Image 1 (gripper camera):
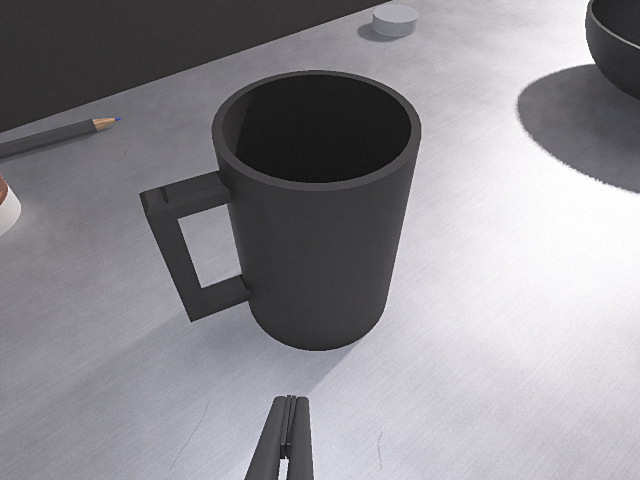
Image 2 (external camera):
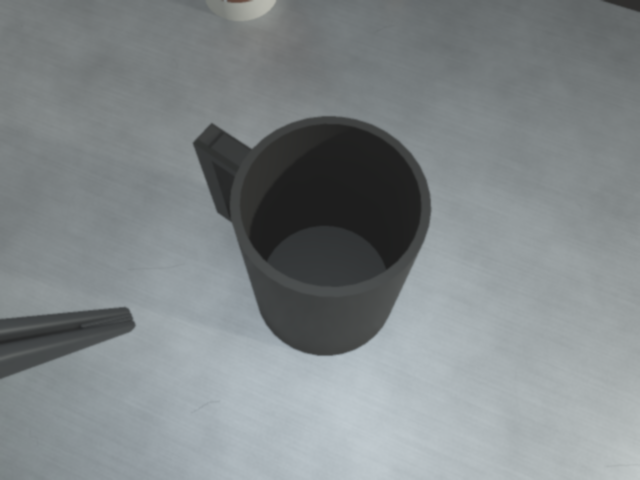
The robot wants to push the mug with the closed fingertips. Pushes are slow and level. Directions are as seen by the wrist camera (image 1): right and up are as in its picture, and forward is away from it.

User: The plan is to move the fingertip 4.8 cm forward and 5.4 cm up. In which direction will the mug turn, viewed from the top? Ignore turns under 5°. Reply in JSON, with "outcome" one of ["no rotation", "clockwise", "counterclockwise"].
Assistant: {"outcome": "no rotation"}
